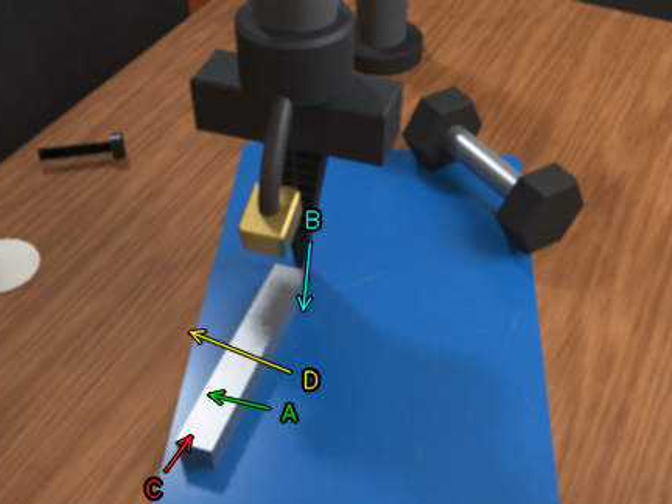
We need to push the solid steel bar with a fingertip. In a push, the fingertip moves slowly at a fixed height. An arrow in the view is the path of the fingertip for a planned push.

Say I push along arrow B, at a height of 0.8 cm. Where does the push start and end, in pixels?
From [310, 242] to [303, 309]

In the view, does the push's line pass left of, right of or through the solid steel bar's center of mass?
Right of it

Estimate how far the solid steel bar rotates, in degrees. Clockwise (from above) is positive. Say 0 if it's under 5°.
7
